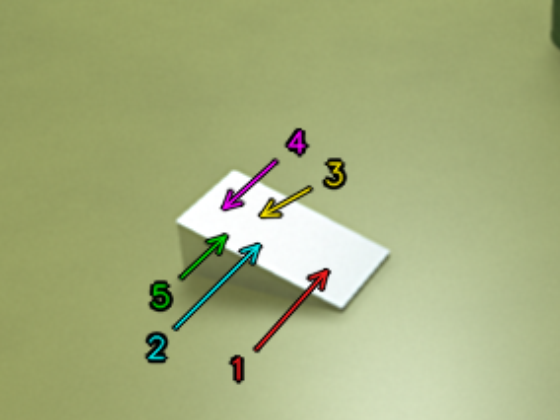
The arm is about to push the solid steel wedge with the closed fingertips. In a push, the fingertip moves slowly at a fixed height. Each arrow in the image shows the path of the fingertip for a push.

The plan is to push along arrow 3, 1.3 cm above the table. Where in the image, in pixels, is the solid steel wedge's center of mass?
(265, 242)

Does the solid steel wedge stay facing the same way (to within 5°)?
No
